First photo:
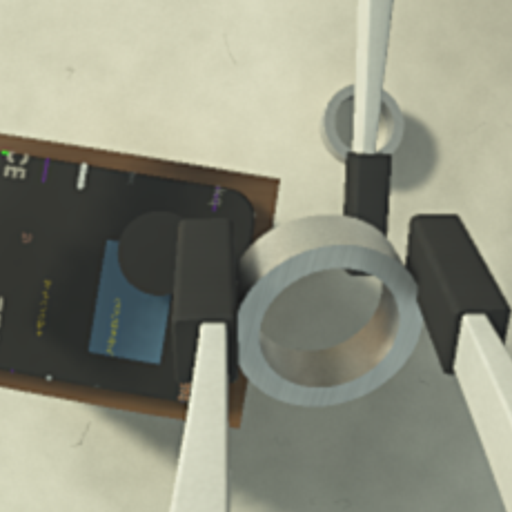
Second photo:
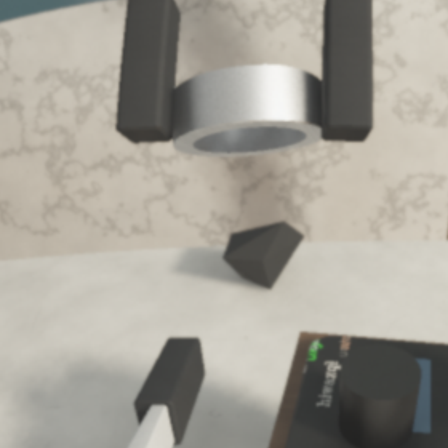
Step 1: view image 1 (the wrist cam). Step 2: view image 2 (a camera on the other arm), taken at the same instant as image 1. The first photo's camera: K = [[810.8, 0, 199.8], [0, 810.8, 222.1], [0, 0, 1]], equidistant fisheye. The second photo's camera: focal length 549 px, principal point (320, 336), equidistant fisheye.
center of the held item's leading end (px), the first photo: (316, 295)
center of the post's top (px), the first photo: (159, 253)
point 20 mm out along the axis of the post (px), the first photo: (157, 250)
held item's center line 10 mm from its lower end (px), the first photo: (329, 326)
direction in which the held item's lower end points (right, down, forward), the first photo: [-0.08, -0.44, 0.89]
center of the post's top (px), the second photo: (380, 370)
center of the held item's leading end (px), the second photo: (249, 141)
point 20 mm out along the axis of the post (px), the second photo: (386, 306)
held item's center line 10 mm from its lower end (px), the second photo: (246, 96)
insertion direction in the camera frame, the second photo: [0.01, 0.78, 0.63]
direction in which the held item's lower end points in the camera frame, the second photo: [0.08, 0.99, 0.14]
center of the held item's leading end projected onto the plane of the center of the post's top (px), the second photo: (266, 348)
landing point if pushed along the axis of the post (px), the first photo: (278, 292)

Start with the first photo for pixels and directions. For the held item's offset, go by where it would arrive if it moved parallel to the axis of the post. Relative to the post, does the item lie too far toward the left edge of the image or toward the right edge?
It lies too far toward the right edge.

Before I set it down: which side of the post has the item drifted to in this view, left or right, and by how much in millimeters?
Right, 29.4 millimeters

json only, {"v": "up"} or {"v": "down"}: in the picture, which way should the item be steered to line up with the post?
{"v": "up"}

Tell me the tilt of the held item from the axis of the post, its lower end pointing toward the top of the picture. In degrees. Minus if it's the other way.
31

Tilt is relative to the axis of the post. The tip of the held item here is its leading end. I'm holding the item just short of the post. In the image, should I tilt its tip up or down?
Down

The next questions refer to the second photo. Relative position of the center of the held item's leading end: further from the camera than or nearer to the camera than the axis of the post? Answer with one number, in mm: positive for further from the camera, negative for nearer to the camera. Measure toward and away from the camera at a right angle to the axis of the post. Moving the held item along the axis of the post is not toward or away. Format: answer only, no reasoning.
9.0

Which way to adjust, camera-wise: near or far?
Near.
